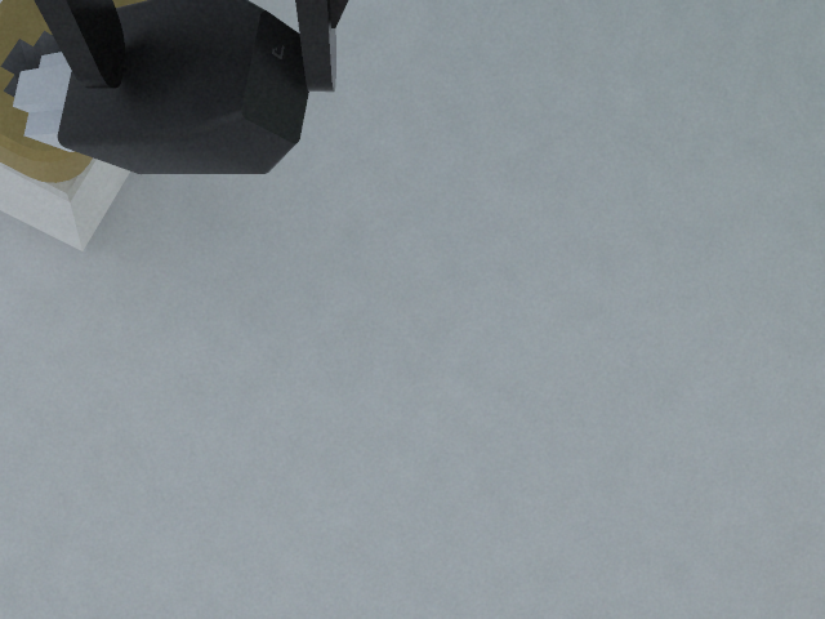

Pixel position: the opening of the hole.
(46, 73)
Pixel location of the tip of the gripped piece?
(55, 105)
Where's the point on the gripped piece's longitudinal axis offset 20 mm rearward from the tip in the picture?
(136, 95)
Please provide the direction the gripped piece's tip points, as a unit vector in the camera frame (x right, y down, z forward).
[-0.82, -0.11, 0.57]
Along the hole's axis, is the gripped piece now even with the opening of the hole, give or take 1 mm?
No
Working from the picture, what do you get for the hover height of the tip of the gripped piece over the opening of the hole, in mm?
14.5
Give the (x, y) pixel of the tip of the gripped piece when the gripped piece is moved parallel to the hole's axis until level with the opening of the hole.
(61, 134)
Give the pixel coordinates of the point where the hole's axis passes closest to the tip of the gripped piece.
(37, 35)
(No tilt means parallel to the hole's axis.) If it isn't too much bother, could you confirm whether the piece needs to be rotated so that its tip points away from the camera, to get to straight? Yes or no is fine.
No
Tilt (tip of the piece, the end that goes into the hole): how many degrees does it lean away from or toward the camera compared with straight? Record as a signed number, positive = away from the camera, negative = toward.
17°
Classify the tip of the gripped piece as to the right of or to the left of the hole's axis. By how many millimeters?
0.2 mm right
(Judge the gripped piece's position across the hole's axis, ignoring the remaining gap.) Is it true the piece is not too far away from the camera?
Yes
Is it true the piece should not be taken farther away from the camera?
No
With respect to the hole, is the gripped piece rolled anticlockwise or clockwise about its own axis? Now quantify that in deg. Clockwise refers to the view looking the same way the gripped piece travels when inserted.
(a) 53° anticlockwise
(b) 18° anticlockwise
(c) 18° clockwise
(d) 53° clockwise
b
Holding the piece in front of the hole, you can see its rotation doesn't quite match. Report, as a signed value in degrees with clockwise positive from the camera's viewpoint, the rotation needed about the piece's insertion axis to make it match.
+18 degrees
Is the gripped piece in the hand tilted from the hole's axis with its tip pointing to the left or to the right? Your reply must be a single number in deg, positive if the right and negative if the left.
-28
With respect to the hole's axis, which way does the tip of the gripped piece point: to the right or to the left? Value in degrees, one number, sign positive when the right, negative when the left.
-28
